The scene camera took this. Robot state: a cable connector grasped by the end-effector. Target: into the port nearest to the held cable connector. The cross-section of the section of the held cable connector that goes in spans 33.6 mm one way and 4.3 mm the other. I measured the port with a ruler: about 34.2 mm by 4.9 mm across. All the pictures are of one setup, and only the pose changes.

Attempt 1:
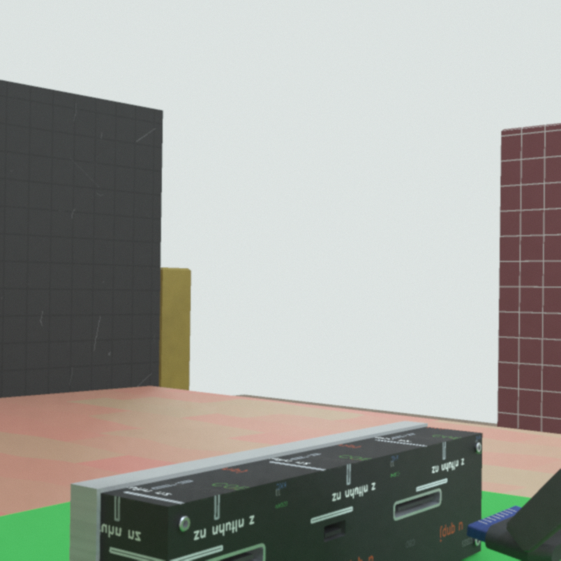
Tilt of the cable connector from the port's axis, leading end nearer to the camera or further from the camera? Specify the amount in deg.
further, 2.9°

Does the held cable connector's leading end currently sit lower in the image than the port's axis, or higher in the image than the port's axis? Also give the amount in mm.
lower, 1.5 mm

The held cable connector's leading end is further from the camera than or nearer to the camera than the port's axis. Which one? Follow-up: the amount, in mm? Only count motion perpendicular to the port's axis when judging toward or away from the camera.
further, 2.1 mm
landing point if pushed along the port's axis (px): (420,508)

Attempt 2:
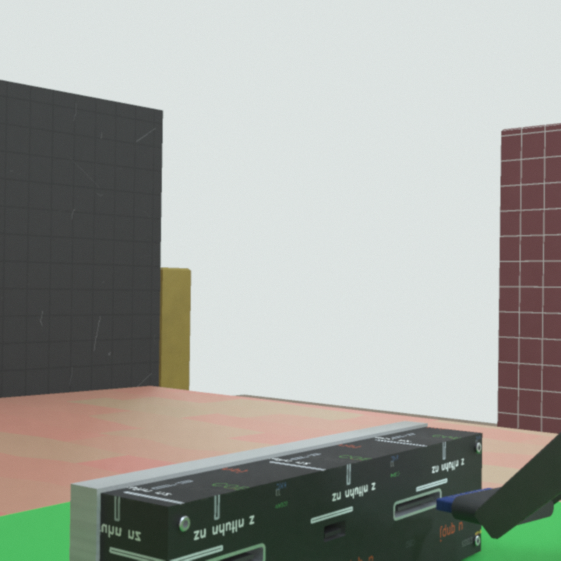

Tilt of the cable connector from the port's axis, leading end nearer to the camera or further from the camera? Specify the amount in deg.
further, 9.1°

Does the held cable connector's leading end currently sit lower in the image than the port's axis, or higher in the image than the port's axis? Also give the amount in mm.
higher, 4.7 mm

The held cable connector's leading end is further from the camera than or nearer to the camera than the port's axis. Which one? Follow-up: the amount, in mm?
further, 9.9 mm
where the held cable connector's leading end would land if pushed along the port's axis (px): (432,493)

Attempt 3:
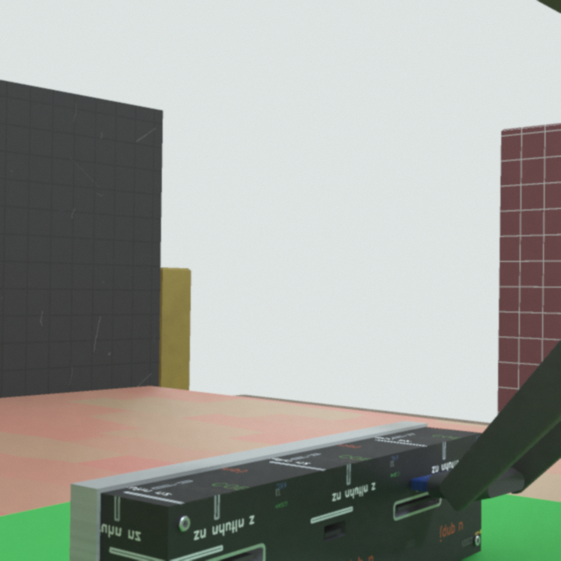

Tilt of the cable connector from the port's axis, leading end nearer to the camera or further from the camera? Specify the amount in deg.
further, 5.1°

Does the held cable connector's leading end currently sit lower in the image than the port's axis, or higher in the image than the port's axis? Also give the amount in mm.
higher, 10.3 mm

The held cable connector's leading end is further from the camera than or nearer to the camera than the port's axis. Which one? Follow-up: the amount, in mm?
further, 8.6 mm
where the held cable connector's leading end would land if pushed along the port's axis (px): (432,478)

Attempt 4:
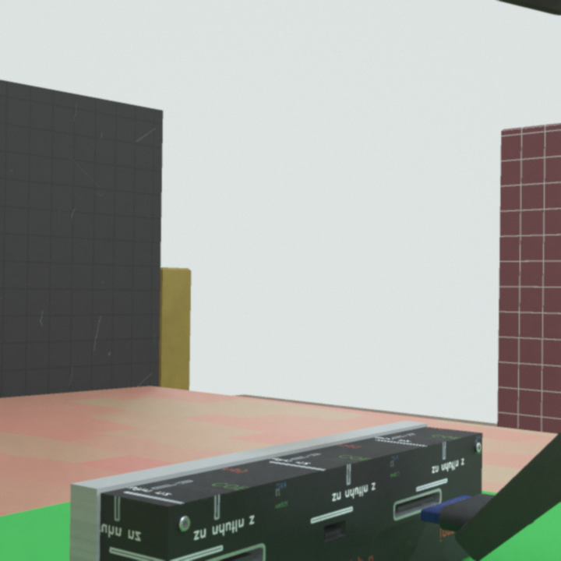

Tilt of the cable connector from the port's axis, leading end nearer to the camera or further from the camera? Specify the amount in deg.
0.0°

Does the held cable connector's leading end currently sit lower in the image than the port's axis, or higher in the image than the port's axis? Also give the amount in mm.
higher, 0.1 mm

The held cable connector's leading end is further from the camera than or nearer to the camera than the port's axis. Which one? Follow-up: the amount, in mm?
further, 0.2 mm
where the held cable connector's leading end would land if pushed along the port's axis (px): (418,503)

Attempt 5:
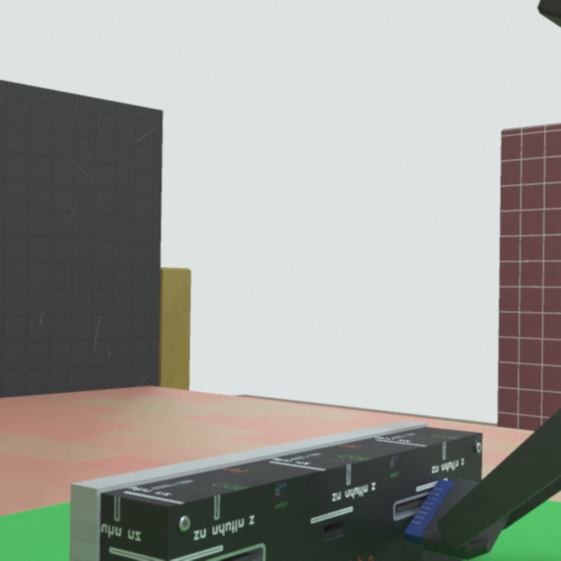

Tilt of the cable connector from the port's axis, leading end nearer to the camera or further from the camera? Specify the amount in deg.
nearer, 5.3°

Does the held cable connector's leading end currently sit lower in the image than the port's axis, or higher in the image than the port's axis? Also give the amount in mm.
lower, 1.6 mm

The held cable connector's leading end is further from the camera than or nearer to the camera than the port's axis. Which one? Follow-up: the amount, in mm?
further, 1.9 mm
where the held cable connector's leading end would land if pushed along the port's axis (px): (420,508)

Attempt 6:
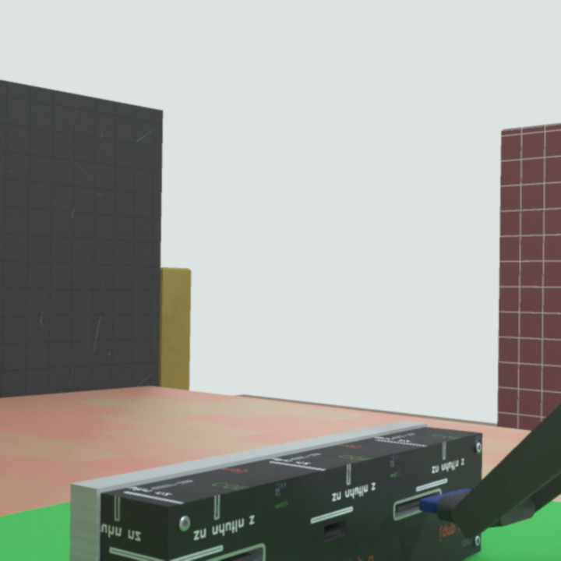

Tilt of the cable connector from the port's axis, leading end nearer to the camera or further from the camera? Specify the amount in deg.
further, 2.1°

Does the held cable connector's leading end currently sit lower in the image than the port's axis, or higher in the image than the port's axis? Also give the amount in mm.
higher, 3.2 mm

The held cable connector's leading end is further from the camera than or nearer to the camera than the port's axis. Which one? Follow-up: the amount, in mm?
further, 0.9 mm
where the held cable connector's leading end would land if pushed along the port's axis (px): (420,495)

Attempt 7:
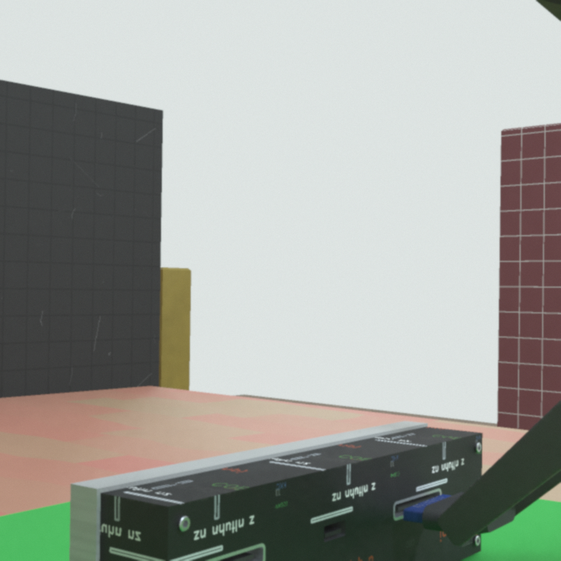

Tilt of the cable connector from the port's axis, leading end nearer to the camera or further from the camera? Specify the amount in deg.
nearer, 3.4°

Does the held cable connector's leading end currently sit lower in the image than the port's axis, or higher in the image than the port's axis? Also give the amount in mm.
lower, 0.8 mm

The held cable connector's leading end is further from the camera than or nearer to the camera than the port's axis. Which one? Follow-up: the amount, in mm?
nearer, 2.8 mm
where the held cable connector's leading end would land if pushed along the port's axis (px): (414,505)

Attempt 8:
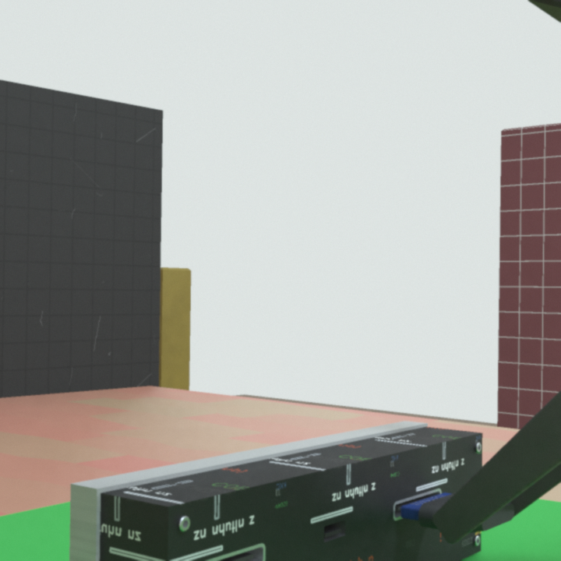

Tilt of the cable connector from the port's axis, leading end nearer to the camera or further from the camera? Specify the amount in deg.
0.0°

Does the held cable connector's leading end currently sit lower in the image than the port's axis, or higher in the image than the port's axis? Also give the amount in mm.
0.0 mm

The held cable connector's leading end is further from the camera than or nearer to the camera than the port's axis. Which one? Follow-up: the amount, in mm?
0.0 mm
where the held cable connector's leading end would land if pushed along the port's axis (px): (418,503)
